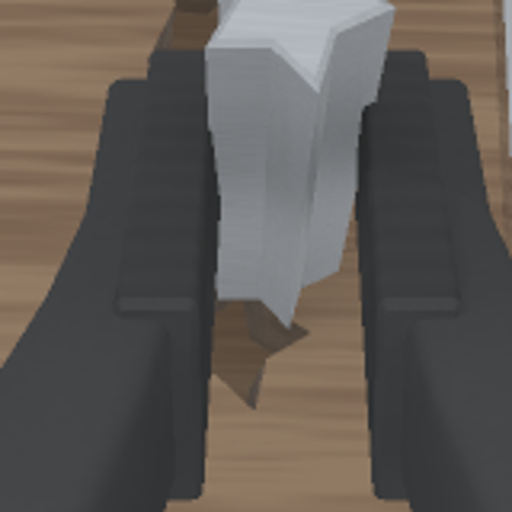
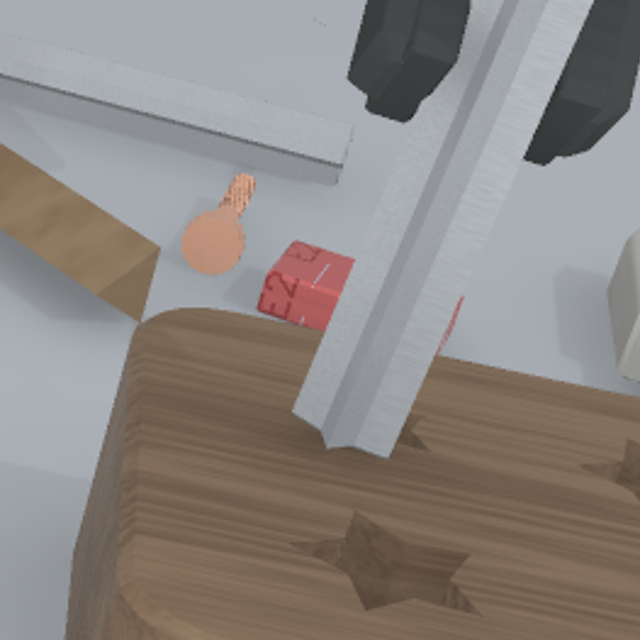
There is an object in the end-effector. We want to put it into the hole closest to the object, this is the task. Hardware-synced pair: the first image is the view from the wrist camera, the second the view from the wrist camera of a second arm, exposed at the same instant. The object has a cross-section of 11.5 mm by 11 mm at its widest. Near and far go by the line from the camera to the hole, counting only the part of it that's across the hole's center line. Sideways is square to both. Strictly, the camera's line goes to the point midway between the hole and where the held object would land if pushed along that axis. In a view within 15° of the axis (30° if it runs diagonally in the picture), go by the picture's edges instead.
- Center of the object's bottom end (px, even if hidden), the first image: (273, 266)
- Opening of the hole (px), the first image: (230, 331)
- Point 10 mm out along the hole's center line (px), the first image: (238, 311)
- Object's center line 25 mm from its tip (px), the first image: (278, 193)
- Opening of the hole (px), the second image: (373, 421)
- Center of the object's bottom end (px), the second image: (344, 432)
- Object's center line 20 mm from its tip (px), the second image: (413, 273)
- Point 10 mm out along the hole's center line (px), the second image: (400, 342)
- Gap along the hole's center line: 1 mm
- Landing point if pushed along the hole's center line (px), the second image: (341, 438)
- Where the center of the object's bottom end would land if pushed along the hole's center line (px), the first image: (272, 268)
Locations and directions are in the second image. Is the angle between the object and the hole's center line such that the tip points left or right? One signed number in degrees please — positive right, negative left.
-4.5
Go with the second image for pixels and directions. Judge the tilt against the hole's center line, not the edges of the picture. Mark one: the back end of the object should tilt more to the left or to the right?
left
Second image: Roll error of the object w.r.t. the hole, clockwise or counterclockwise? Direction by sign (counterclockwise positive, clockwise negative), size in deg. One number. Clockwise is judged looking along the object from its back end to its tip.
-4.6
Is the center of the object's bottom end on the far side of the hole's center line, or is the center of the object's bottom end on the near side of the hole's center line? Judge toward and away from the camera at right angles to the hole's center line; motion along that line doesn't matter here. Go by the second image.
Near side
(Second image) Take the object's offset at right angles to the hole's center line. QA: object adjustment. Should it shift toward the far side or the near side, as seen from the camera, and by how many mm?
Far side, 7 mm
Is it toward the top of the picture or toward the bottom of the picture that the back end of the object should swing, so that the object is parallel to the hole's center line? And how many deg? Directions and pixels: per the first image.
1.4° down
